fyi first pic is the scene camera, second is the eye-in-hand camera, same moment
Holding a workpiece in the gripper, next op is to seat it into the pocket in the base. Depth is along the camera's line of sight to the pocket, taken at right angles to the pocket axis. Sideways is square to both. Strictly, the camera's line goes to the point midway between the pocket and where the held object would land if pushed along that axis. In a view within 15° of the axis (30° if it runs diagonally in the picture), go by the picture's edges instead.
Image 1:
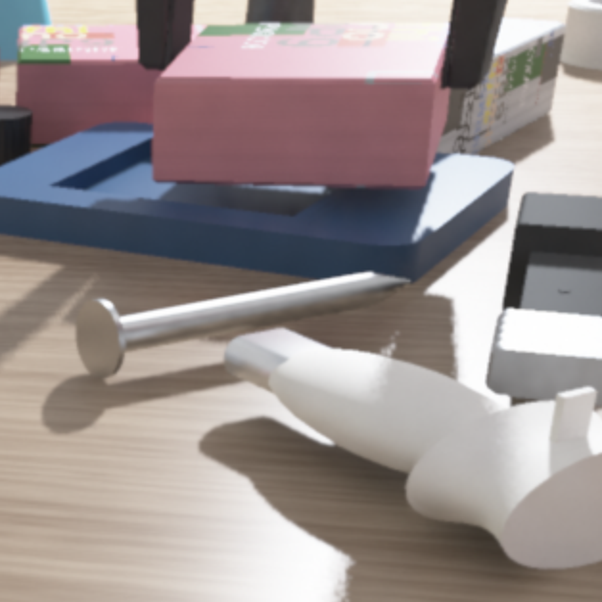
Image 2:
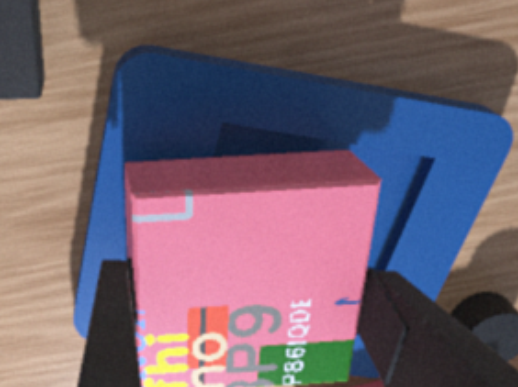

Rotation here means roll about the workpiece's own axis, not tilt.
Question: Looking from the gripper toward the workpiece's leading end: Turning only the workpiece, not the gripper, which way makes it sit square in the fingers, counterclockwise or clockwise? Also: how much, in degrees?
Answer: clockwise, 5°
